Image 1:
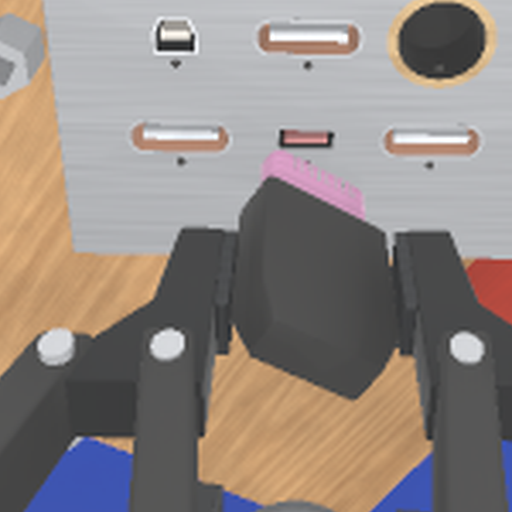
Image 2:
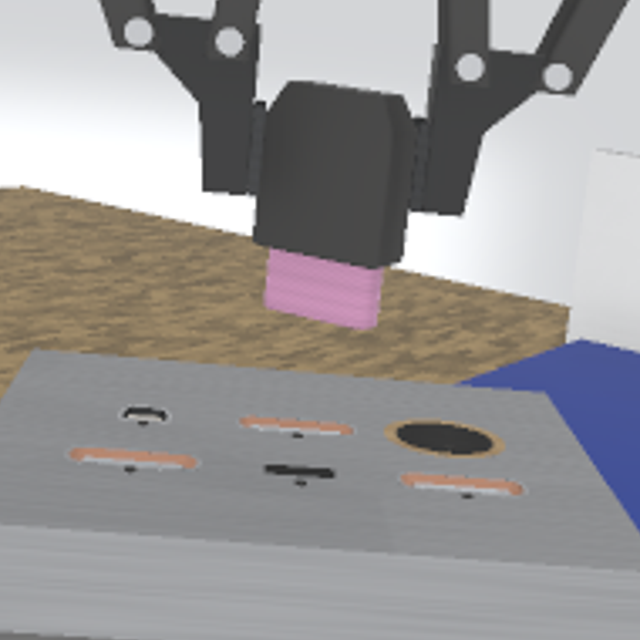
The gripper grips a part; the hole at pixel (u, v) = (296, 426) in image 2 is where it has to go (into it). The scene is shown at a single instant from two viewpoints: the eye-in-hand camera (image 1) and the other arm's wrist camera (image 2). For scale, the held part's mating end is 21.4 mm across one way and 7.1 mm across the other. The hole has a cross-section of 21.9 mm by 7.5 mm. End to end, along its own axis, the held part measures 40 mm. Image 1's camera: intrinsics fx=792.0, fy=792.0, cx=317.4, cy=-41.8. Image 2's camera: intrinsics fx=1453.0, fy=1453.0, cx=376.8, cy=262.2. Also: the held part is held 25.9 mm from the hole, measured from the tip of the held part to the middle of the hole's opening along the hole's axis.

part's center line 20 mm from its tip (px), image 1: (314, 258)
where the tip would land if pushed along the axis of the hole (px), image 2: (305, 455)
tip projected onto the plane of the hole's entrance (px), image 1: (312, 106)
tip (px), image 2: (319, 315)
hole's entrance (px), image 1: (308, 38)
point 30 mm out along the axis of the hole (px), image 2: (312, 273)
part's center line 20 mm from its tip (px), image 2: (332, 205)
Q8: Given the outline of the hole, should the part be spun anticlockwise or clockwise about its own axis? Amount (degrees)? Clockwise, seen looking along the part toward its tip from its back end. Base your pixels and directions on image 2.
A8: 31° anticlockwise
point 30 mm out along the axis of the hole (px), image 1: (308, 120)
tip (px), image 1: (312, 181)
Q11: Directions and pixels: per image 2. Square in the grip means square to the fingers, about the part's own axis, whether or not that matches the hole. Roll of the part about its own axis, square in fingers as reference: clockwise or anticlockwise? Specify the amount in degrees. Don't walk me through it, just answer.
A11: 31° clockwise
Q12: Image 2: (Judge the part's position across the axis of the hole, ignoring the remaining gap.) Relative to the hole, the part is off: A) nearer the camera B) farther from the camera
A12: A
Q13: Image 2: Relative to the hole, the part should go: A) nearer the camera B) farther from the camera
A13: B
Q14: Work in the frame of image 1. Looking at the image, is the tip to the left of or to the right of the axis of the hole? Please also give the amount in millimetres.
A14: 0.8 mm right
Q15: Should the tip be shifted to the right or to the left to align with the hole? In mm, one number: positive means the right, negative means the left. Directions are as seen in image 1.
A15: -0.8
